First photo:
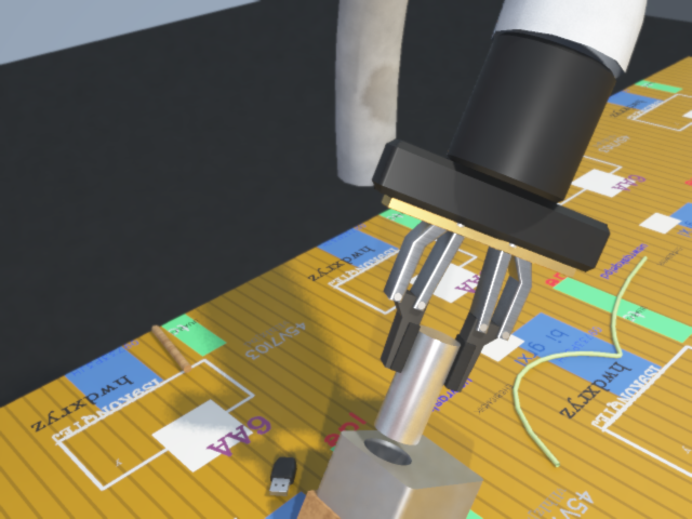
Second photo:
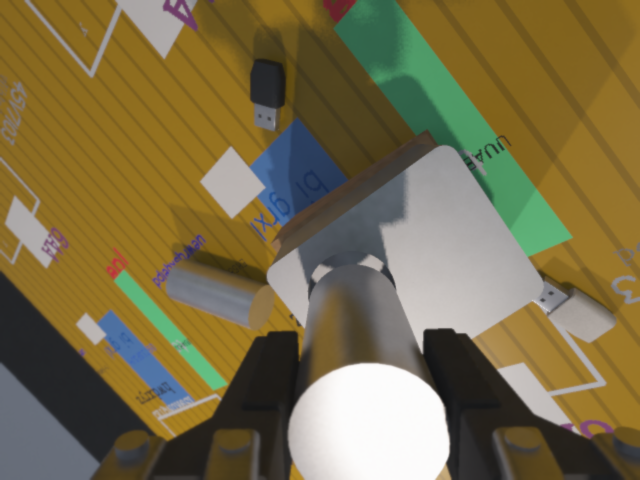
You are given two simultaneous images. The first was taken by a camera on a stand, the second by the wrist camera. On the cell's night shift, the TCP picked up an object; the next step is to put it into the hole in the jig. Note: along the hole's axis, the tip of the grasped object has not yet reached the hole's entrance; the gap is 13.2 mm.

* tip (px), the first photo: (396, 432)
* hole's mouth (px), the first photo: (387, 451)
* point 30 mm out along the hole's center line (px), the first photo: (406, 407)
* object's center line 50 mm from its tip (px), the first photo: (427, 358)
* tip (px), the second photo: (353, 307)
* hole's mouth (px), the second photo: (351, 294)
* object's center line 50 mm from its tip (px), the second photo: (363, 392)
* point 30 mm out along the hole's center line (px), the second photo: (354, 329)
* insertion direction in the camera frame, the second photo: [0.04, -0.22, 0.97]
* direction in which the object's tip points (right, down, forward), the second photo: [0.03, -0.21, 0.98]
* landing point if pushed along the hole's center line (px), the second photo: (352, 294)
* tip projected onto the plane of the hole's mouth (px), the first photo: (388, 451)
